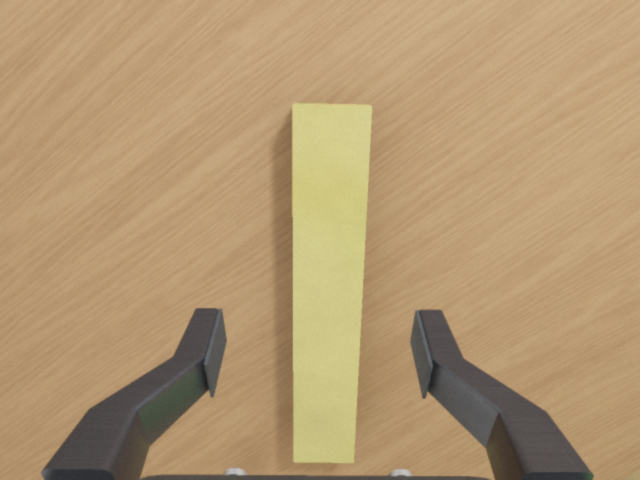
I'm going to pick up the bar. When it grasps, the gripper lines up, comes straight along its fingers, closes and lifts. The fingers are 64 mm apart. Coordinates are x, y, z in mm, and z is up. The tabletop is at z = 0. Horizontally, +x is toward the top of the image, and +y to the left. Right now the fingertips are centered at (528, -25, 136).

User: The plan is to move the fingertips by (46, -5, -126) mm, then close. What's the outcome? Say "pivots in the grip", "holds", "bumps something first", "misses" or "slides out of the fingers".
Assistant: holds

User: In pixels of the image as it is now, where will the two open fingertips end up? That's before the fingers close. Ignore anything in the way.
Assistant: (271, 143) and (383, 144)

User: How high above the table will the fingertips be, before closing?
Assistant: 10 mm
